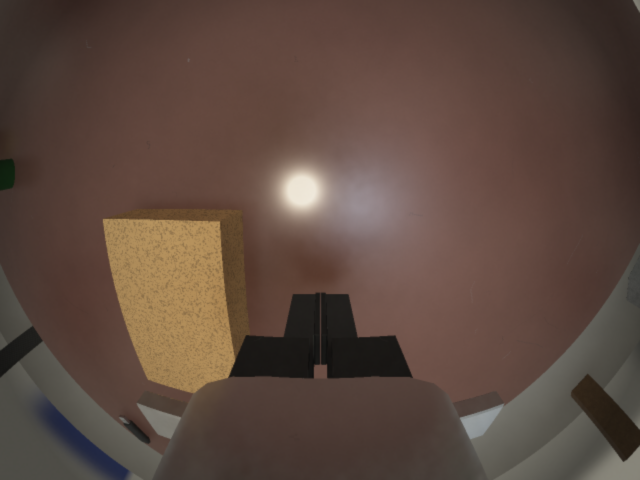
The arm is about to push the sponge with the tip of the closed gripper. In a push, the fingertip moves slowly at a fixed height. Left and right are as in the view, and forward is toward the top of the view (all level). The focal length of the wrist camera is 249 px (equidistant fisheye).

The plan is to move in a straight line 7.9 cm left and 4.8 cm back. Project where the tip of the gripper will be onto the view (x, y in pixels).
(190, 364)

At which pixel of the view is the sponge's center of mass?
(182, 309)

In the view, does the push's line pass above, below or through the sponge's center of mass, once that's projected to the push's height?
Below it

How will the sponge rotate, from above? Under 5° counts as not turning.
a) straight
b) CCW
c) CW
c
